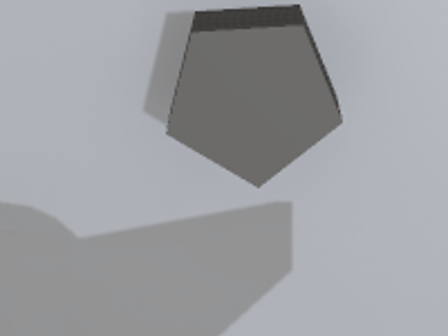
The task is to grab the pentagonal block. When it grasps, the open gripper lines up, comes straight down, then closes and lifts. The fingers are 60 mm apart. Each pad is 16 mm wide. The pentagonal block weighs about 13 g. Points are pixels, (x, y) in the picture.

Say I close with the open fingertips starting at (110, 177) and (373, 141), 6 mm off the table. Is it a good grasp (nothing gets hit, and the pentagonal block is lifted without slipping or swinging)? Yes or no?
No
